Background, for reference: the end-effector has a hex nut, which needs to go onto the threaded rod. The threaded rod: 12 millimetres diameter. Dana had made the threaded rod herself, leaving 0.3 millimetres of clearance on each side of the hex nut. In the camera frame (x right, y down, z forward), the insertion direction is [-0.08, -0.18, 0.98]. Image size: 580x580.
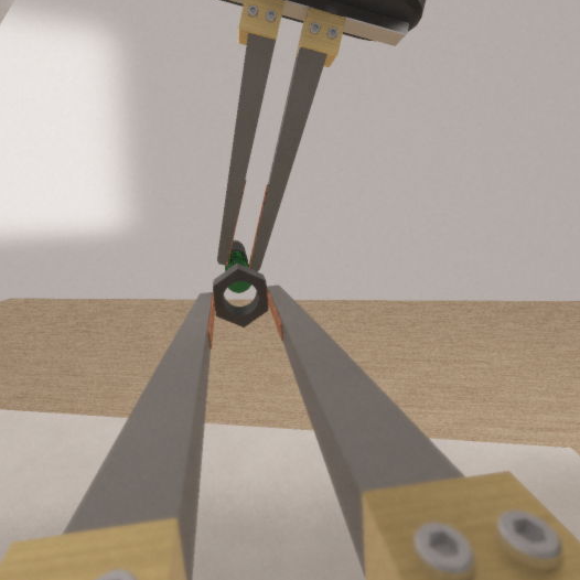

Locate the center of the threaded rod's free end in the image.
(238, 280)

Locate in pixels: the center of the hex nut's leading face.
(239, 290)

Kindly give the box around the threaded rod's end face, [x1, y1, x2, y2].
[225, 267, 252, 293]

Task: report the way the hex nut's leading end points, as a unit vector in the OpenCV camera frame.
[-0.08, -0.17, 0.98]

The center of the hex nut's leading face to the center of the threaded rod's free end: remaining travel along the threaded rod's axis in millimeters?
Hard to tell when looking along the axis: roughly 2 to 19 mm. A side view would help.

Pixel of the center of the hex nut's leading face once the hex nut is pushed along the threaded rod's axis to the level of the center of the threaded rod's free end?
(238, 280)

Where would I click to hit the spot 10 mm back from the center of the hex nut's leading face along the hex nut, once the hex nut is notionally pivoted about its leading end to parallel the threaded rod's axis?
(241, 298)

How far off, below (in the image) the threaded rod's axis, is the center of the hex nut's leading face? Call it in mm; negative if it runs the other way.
0.0
